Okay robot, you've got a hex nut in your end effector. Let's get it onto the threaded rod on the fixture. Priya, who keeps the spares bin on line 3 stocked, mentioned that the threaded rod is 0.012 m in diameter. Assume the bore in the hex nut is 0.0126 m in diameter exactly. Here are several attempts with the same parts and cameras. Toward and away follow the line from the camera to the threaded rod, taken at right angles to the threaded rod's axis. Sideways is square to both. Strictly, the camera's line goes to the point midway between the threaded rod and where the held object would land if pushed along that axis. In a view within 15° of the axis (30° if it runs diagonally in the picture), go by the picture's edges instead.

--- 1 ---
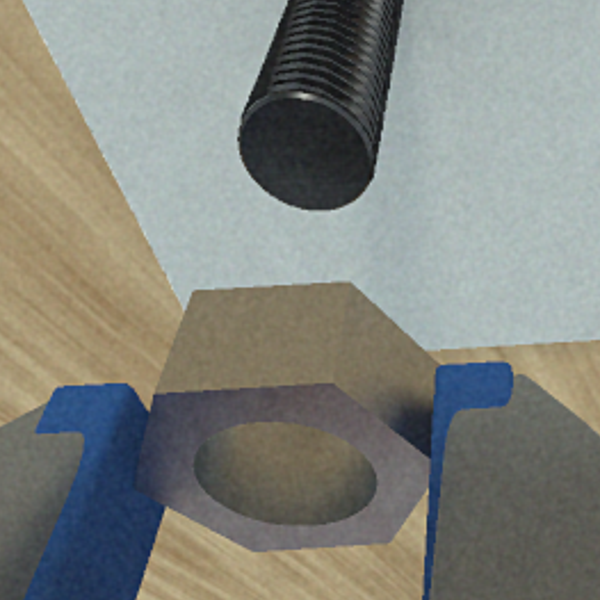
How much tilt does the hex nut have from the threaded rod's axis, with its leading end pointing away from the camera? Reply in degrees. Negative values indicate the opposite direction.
0.0
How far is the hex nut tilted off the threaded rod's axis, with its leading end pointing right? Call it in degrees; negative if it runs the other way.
0.0
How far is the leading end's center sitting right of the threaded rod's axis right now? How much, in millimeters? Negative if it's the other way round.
4.2
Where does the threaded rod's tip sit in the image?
(306, 157)

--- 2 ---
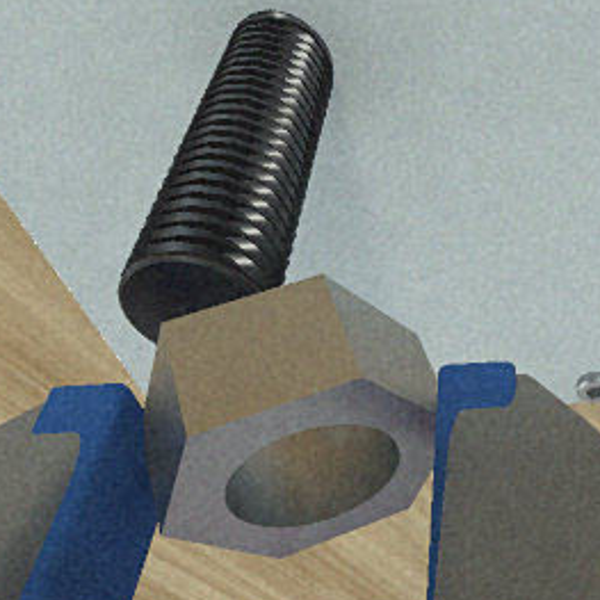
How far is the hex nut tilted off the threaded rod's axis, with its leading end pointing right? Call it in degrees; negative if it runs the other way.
-21.4
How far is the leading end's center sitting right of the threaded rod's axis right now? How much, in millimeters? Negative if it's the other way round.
7.5
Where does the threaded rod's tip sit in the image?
(195, 314)

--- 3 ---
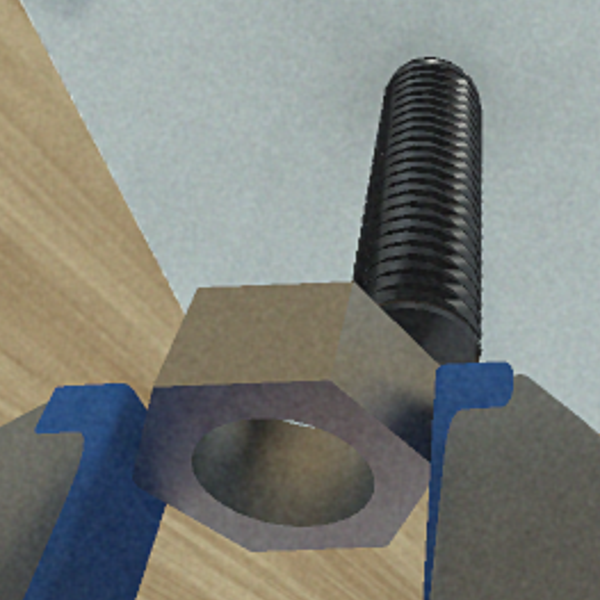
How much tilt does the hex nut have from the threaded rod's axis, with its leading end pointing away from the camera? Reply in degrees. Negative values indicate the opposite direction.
1.1
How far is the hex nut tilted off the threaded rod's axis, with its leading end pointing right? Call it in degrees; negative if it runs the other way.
2.3
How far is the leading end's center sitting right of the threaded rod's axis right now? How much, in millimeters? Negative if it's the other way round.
-7.8
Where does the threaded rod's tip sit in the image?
(412, 356)
